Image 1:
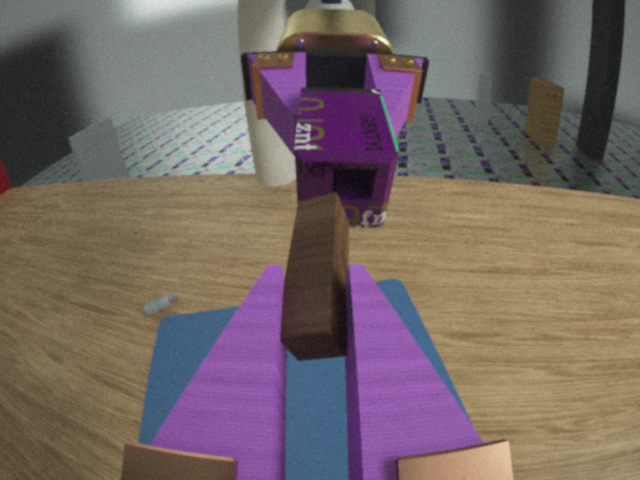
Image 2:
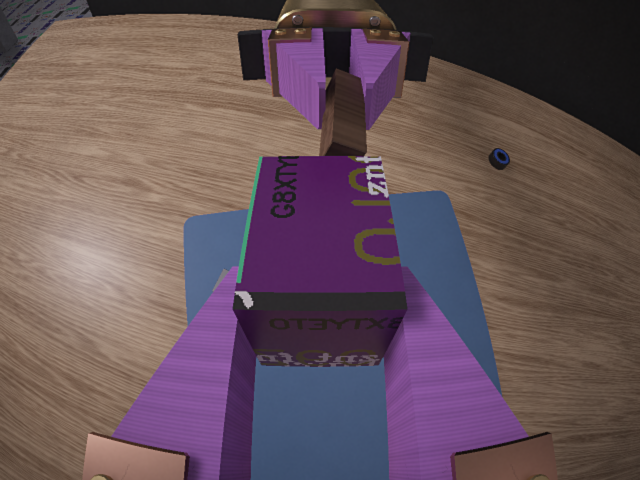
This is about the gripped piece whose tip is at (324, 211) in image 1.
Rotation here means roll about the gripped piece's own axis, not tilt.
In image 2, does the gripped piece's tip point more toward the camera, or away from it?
toward

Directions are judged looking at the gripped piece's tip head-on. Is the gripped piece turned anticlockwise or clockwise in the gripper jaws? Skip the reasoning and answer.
clockwise

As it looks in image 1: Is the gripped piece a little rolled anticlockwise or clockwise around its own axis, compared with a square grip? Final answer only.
anticlockwise

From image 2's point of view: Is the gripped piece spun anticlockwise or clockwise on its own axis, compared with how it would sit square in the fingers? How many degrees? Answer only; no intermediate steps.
clockwise, 21.0°
